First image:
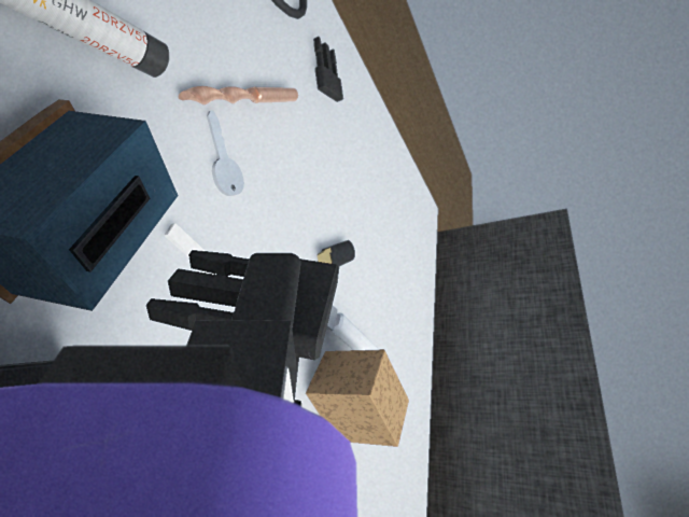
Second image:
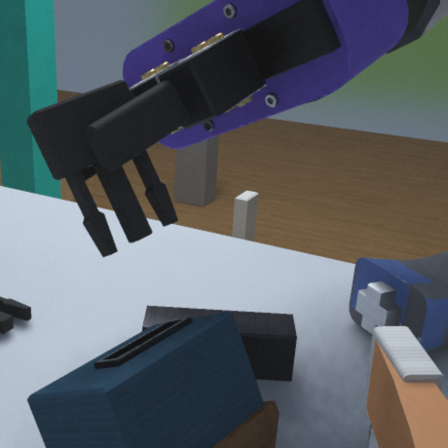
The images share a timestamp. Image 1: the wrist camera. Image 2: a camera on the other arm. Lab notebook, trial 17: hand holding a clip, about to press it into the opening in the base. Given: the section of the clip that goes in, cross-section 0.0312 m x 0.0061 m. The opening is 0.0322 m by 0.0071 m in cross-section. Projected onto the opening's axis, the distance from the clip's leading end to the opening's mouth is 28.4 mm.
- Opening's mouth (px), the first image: [117, 221]
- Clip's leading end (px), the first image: [173, 282]
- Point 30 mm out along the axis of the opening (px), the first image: [200, 235]
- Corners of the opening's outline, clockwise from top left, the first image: [139, 182], [147, 198], [92, 265], [80, 250]
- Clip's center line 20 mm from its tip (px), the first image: [237, 292]
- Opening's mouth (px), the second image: [144, 338]
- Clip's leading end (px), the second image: [141, 238]
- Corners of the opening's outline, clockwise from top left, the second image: [100, 360], [168, 321], [184, 318], [116, 358]
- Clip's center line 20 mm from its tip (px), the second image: [114, 181]
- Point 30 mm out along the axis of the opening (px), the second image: [110, 246]
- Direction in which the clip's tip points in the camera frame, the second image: [0.42, 0.90, 0.13]
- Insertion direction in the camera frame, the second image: [0.34, 0.93, 0.13]
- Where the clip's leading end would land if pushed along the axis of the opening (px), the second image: [170, 320]
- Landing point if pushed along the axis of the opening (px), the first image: [90, 266]
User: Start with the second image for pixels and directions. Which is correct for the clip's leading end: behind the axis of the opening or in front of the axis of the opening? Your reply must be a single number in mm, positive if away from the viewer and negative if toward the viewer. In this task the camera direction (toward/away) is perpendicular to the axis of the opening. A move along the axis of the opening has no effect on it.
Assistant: 14.1
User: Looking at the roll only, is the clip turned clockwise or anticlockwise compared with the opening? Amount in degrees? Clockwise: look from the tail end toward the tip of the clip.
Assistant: 16.2 deg clockwise
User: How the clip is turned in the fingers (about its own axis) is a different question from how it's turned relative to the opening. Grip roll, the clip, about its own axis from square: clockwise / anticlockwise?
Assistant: Clockwise
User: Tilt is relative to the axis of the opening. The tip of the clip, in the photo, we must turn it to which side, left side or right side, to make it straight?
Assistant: left
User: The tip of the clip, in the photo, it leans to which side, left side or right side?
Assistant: right
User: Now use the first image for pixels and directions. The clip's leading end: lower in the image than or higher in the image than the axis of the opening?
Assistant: Lower
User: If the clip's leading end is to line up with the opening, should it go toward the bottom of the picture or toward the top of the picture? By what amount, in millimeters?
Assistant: 15.6 mm up
